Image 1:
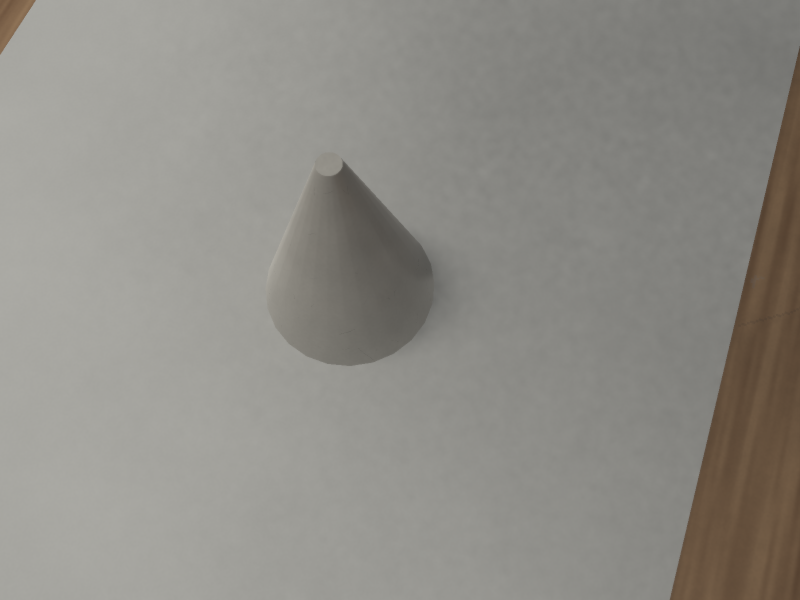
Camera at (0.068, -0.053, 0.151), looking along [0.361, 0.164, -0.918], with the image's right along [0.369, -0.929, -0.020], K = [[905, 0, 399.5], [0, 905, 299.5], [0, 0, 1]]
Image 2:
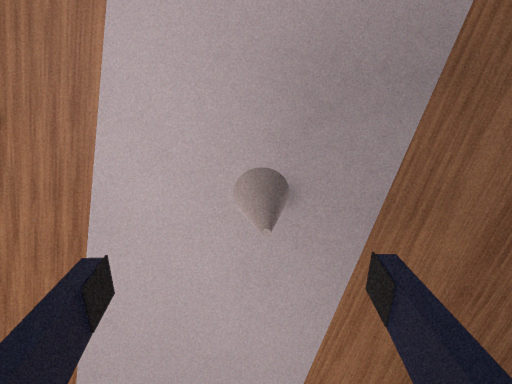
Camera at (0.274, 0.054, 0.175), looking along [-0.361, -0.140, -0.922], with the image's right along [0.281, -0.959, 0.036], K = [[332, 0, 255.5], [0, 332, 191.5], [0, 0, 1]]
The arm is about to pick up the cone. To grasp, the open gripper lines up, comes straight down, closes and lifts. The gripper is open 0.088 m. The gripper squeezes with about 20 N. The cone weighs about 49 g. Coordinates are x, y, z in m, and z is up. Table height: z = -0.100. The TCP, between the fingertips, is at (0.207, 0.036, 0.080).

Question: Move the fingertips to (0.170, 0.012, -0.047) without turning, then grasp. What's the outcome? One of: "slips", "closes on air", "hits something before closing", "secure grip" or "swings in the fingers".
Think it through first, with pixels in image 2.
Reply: Open fingertips: (201, 215) and (318, 214)
Their height above the table: 0.053 m
Way in: clear.
The fingers overlap it by 0.017 m from their tips.
Width at the pads: 0.016 m
Once gripped, the pads press on it about 20° from head-on.
Weight: about 49 g
Center of mass: (262, 203), 0.003 m horizontally from the middle of where it's gripped
The pads can hold that.
Answer: secure grip
